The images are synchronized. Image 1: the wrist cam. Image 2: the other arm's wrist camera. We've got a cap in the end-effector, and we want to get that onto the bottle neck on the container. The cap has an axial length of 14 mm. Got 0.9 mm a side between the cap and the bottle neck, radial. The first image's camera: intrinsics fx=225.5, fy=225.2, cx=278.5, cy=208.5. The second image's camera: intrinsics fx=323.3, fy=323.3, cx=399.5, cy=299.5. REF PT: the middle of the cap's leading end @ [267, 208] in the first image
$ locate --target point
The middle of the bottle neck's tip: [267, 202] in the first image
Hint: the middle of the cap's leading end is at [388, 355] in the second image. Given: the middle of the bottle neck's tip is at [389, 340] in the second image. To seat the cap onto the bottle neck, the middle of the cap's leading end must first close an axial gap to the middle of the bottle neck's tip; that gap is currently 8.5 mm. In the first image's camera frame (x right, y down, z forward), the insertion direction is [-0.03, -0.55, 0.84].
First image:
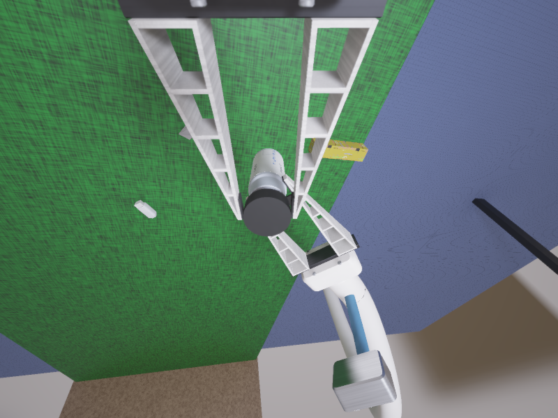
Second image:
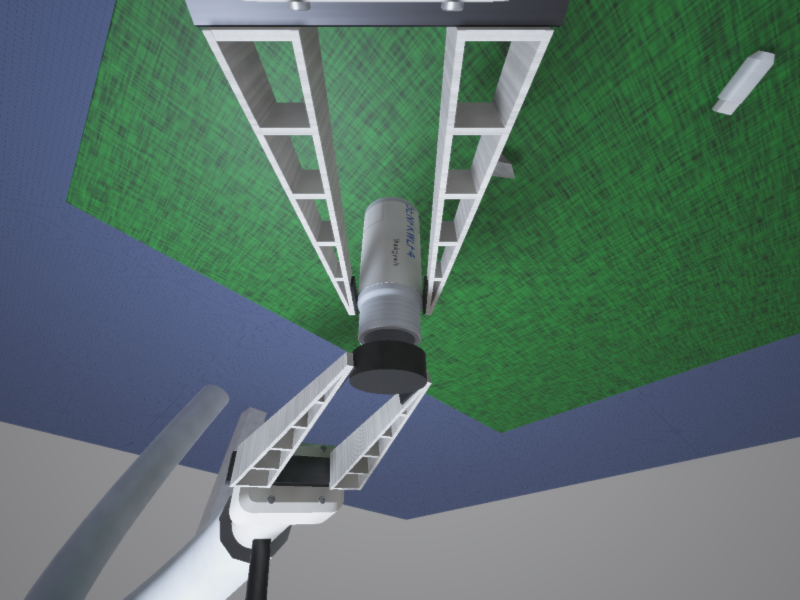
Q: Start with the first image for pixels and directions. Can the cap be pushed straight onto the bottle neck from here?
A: Yes. It's lined up and straight, so guide it straight on.
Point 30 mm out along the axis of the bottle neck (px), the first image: [266, 223]
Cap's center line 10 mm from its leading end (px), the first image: [267, 215]
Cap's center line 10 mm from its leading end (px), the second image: [388, 375]
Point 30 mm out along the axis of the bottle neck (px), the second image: [388, 399]
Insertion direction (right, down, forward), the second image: [0.00, -0.84, 0.54]
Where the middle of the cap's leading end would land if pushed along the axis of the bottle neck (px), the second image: [389, 340]
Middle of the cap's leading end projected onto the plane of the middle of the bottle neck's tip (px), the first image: [267, 202]
